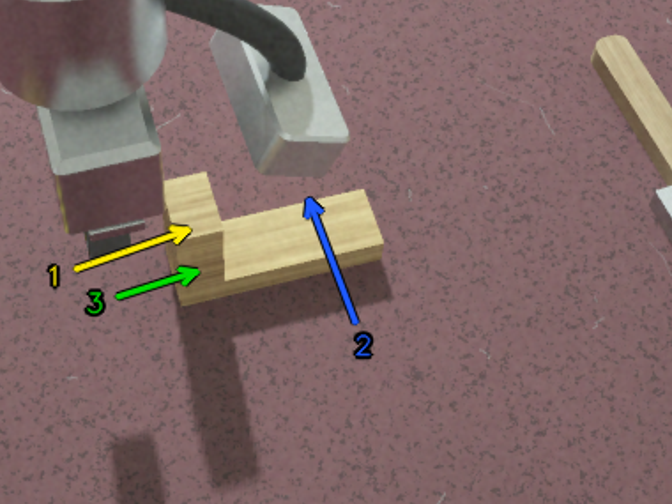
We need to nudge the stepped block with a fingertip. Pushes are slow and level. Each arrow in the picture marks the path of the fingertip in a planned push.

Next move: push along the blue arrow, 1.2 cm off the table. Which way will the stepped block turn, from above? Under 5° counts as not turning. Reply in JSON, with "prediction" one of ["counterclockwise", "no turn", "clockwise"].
{"prediction": "counterclockwise"}
